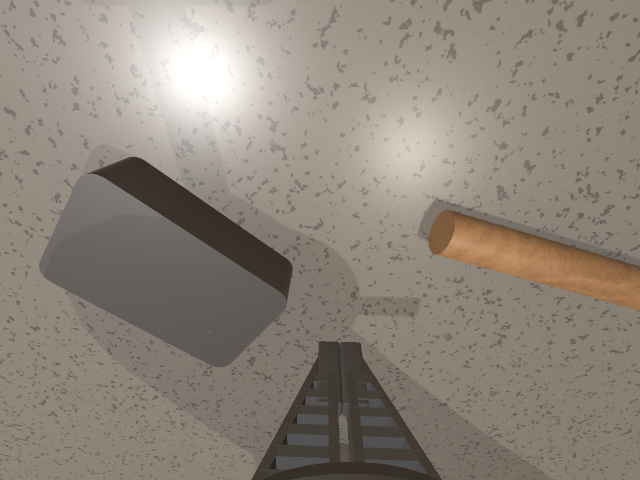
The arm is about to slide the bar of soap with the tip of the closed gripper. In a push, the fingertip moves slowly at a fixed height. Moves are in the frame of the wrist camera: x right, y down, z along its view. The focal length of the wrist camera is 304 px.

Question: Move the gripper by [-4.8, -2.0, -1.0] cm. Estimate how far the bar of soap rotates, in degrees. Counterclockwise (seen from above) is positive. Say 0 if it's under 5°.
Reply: 0

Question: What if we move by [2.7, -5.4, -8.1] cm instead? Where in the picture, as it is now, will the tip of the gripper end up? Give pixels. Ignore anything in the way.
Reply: [512, 212]
